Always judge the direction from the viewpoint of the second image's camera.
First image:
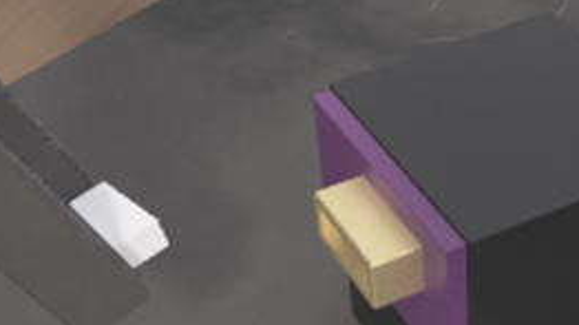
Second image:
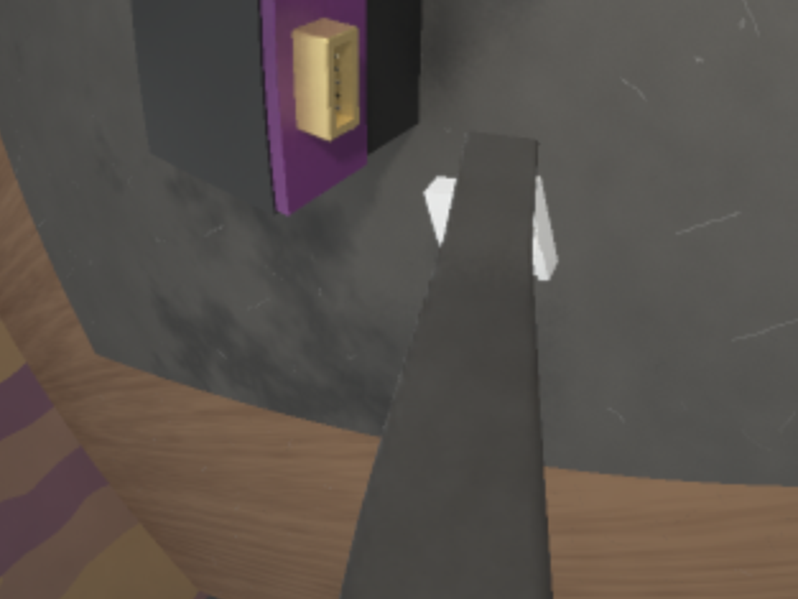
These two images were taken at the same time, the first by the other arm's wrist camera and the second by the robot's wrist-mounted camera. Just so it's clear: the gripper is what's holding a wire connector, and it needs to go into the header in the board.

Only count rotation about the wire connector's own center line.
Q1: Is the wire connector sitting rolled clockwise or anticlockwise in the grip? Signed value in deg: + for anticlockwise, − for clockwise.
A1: -2

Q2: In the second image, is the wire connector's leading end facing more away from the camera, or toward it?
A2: Away

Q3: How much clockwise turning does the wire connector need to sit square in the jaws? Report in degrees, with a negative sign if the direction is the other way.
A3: -2
